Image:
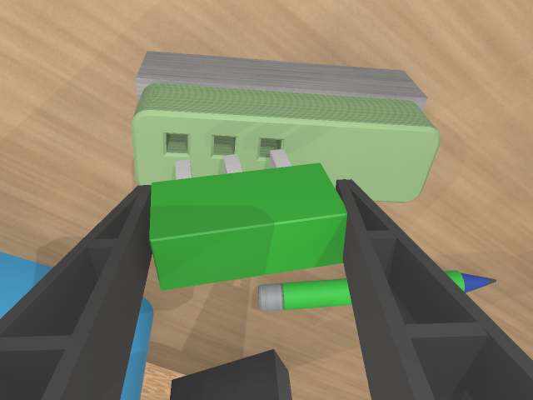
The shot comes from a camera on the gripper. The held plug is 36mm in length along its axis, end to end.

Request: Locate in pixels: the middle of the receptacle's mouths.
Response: (224, 147)
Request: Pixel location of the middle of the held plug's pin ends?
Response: (230, 160)
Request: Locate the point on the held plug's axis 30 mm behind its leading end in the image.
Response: (249, 234)
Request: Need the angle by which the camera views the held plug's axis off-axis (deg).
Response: 30°
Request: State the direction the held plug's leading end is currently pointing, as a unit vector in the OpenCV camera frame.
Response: [-0.19, -0.57, 0.80]
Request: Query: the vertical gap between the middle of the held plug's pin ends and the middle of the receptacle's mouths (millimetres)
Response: 2.8 mm
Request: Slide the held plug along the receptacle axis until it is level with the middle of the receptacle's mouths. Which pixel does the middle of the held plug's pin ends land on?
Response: (230, 155)
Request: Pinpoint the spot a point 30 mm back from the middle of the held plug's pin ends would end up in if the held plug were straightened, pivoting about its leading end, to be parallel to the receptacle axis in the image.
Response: (232, 239)
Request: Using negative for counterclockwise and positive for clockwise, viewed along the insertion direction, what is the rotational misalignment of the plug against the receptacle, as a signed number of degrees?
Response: -7°
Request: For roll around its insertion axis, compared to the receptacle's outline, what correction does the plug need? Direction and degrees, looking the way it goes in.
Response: Clockwise 7°
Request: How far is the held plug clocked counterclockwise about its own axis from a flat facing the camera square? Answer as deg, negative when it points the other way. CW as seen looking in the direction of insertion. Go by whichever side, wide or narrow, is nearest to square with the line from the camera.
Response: -8
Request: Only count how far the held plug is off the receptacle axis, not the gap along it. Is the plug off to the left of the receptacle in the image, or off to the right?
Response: It's off to the right.
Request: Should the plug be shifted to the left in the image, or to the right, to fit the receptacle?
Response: It should be shifted to the left.
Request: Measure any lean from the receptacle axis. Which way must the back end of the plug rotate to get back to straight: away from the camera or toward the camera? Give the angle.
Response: Away from the camera, 2°
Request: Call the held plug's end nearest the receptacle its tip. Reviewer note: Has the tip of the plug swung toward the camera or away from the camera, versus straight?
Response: The tip has swung 2° away from the camera.
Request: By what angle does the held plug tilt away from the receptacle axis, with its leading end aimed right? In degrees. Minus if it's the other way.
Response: -6
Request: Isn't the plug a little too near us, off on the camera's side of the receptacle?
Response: No
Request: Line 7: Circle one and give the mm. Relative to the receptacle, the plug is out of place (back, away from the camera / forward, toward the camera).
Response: Back, away from the camera, 2.3 mm
